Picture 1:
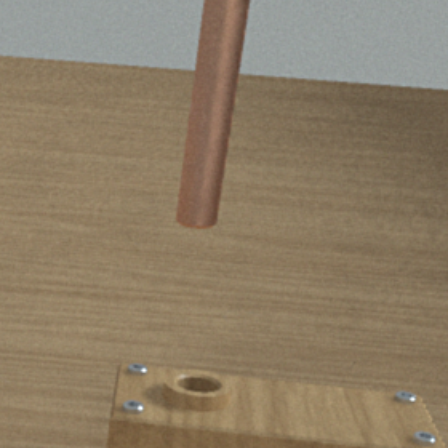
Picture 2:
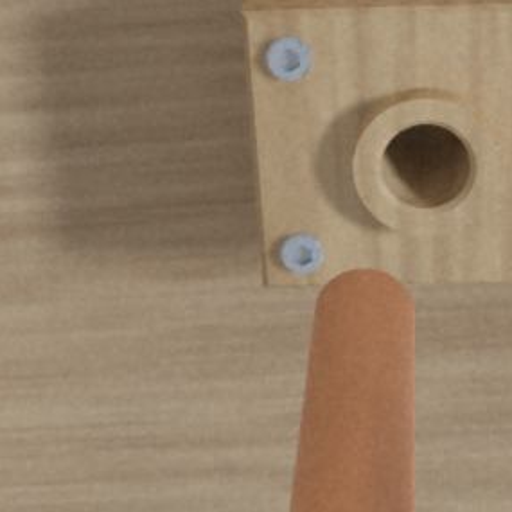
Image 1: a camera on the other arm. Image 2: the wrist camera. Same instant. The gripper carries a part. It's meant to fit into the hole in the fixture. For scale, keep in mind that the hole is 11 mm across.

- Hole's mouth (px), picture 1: (198, 382)
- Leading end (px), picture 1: (195, 223)
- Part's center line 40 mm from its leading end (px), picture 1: (221, 40)
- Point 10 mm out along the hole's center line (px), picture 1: (203, 346)
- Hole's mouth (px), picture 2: (425, 168)
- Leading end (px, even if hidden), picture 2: (365, 310)
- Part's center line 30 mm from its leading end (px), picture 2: (355, 466)
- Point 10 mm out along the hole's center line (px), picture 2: (426, 199)
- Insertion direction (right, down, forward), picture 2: [0.00, -0.46, 0.89]
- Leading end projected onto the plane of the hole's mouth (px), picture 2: (373, 166)
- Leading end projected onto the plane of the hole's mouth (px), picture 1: (173, 379)
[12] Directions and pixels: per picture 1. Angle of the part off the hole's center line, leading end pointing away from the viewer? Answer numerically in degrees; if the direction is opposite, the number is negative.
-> 0
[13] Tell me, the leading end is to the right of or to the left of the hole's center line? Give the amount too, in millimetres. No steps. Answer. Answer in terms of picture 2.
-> Left, 6 mm
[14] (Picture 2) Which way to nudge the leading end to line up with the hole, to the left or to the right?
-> Right
